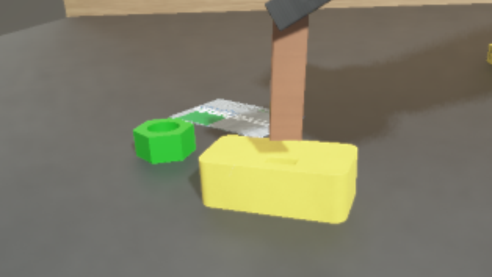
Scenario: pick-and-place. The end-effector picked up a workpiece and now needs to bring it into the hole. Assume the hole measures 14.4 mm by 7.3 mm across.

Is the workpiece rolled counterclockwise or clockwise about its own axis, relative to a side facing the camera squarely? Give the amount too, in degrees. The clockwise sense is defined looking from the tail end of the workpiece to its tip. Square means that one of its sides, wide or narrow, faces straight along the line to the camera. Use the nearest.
7° counterclockwise

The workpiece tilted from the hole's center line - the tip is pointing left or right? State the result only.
Left

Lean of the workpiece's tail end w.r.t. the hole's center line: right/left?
Right

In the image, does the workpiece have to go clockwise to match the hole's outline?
Yes.

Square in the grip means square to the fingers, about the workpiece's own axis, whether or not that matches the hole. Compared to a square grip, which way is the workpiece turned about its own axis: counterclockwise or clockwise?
Counterclockwise

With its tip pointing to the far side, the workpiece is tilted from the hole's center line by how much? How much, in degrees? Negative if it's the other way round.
-1

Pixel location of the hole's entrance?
(281, 160)

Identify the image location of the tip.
(284, 138)

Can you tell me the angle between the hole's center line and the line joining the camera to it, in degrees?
67

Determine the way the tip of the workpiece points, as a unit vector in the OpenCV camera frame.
[-0.01, 0.92, 0.38]

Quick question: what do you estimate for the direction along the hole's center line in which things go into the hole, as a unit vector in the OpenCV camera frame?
[0.05, 0.91, 0.40]

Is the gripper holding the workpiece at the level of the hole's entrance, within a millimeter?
No

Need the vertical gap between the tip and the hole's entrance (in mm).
11.1

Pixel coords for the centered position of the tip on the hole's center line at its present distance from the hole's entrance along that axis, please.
(280, 137)

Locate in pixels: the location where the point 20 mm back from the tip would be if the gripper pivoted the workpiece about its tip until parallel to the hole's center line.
(284, 95)

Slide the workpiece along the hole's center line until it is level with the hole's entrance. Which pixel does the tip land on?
(285, 161)
